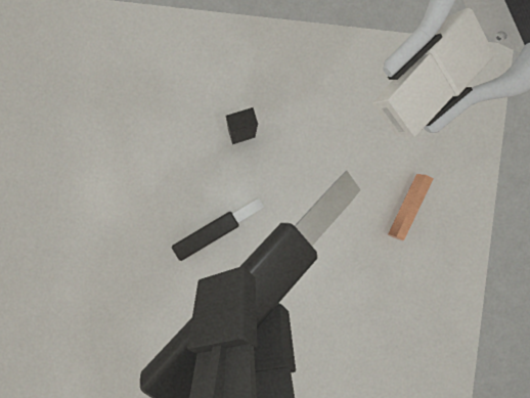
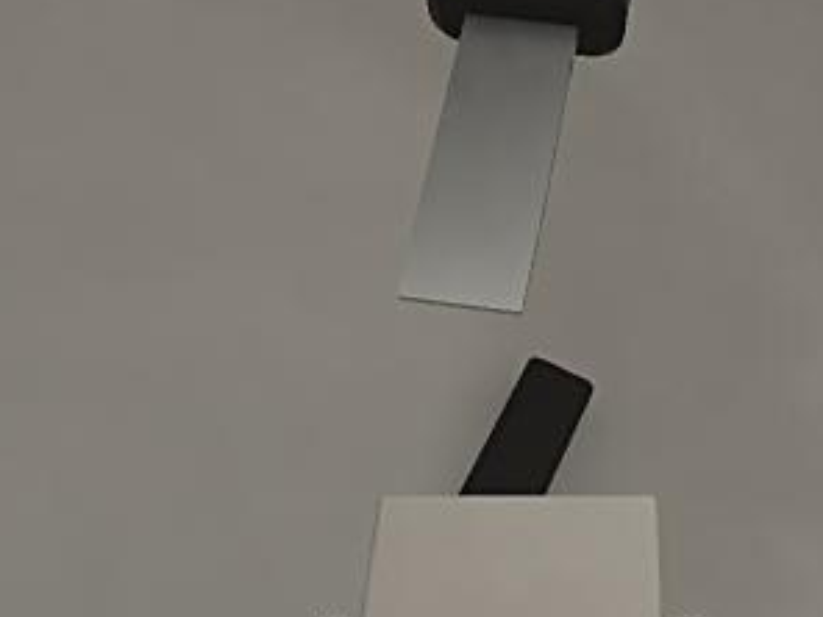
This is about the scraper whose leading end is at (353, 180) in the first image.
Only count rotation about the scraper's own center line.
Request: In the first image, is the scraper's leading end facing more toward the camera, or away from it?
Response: Away

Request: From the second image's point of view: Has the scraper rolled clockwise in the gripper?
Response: Yes

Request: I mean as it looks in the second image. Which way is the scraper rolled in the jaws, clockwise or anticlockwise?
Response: Clockwise
